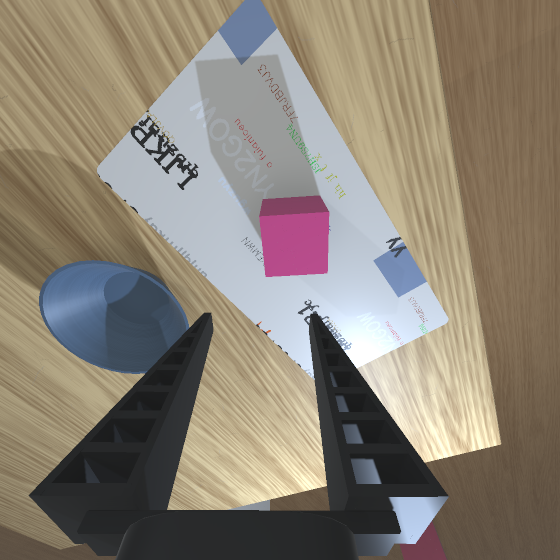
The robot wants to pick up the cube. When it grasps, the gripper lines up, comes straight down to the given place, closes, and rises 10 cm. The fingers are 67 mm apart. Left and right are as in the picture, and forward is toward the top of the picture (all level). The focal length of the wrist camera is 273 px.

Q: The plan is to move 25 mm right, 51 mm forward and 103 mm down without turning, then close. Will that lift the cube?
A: Yes.

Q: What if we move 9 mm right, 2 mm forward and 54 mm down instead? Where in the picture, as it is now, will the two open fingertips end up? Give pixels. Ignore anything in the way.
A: (235, 279) and (313, 280)

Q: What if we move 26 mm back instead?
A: (216, 348) and (307, 349)
